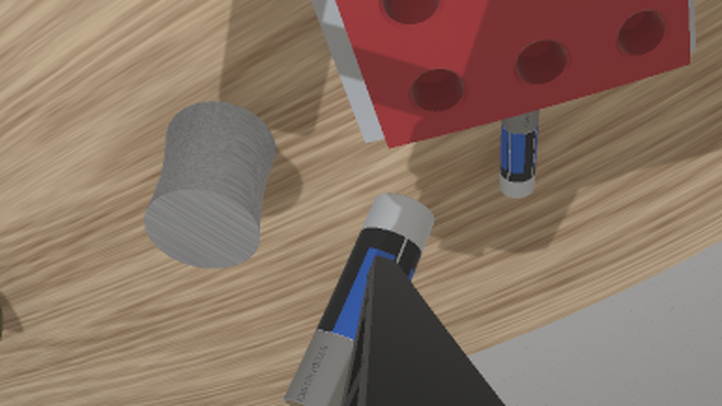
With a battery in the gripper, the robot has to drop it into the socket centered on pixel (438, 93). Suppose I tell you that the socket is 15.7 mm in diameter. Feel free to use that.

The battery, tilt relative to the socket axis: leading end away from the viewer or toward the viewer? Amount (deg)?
toward, 15°

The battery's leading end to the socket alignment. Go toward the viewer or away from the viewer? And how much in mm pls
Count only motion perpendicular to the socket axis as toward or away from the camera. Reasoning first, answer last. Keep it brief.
Leading end at (404, 209), socket at (438, 93)
Gap along the axis ≈ 54.4 mm
Pushed straight in, it lands at (391, 73)
Its miss has a component of 26.8 px toward the viewer
Scale that way ≈ 2.78 px/mm
Offset = 26.8 / 2.78 = 9.6 mm
Answer: away, 9.6 mm

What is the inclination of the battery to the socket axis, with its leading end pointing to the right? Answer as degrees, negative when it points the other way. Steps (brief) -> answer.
Leading end at (404, 209)
30 mm back along its center line: (354, 328)
If it were straight, that would be at (415, 317)
The difference has a component of 64.7 px to the left
At about 5.04 px/mm, that's 64.7 / 5.04 = 12.8 mm
Its rear end leans asin(12.8 / 30) = 25° that way, so its leading end points to the right
Answer: +25
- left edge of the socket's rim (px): (412, 97)
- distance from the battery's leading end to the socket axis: 16.0 mm
